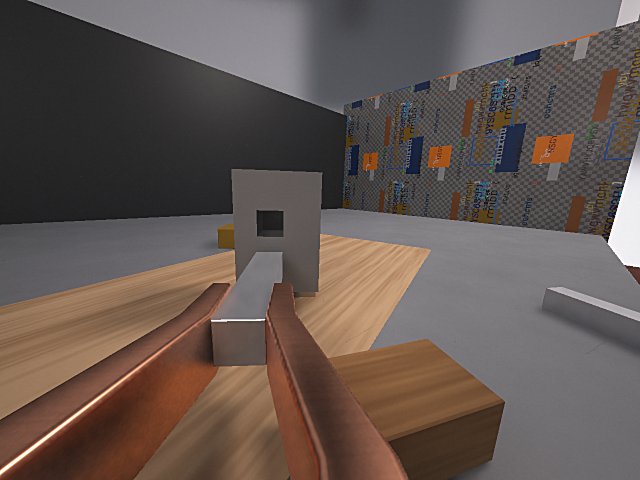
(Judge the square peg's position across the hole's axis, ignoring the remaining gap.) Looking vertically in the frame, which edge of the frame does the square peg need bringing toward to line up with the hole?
The top edge
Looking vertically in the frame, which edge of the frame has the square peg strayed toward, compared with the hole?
The bottom edge
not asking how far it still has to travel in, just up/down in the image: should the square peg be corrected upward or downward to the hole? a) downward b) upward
b
